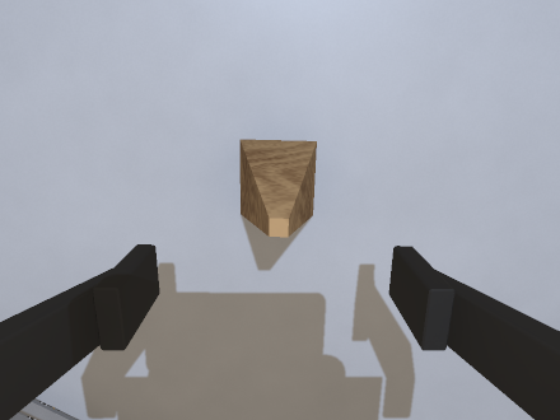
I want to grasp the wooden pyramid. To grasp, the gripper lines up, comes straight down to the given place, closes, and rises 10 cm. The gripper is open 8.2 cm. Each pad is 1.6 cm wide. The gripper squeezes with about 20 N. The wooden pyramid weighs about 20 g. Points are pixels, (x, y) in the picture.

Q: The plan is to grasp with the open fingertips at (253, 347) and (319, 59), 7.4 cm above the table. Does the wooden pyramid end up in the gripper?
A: Yes.
